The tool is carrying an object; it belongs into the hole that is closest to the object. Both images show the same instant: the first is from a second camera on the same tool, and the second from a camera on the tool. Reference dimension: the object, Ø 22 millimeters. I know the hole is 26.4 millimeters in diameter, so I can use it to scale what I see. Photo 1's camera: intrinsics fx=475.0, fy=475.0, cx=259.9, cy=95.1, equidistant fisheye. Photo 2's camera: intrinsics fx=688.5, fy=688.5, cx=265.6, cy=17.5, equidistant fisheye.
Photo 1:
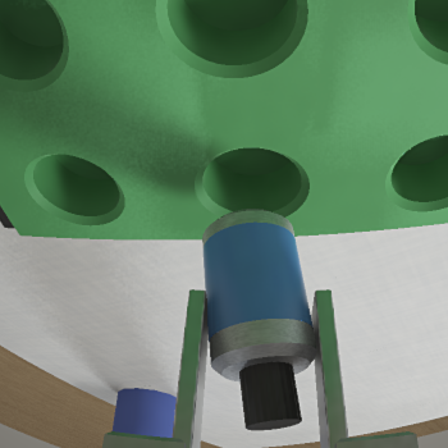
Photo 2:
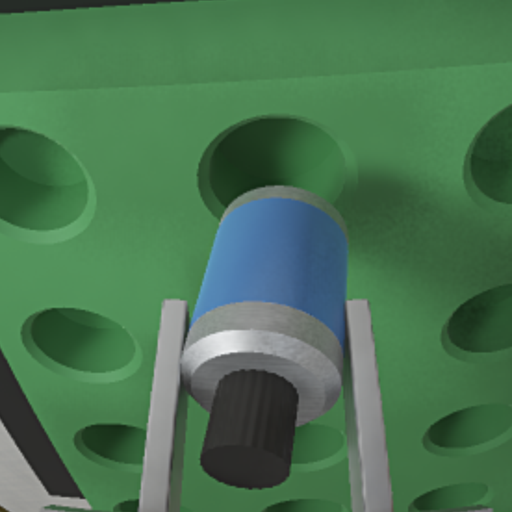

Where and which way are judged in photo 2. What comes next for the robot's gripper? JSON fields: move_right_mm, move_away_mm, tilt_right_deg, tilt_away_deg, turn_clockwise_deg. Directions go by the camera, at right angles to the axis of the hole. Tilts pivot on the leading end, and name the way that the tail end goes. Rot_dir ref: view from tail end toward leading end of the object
{"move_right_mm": -1.0, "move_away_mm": -0.1, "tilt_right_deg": 7, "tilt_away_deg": 3, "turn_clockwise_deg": 0}
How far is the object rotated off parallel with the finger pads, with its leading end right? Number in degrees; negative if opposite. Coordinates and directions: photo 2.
7
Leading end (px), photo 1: (247,230)
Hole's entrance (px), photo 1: (252,189)
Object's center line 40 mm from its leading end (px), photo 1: (268,389)
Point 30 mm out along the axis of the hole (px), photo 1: (250,288)
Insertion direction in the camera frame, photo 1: [0.00, -0.60, 0.80]
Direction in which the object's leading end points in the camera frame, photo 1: [-0.12, -0.64, 0.76]
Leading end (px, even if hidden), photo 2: (284,230)
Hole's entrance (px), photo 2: (277,181)
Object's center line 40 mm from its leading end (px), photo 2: (252,420)
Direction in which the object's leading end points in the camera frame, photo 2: [0.12, -0.37, 0.92]
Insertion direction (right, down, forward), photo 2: [0.00, -0.42, 0.91]
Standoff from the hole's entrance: 13.7 mm
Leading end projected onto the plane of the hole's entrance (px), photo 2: (282,181)
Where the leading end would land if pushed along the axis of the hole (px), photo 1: (248,188)
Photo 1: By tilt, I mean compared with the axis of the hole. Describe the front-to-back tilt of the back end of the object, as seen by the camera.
Leaning away from the camera
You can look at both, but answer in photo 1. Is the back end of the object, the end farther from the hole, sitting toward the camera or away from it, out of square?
Away from it
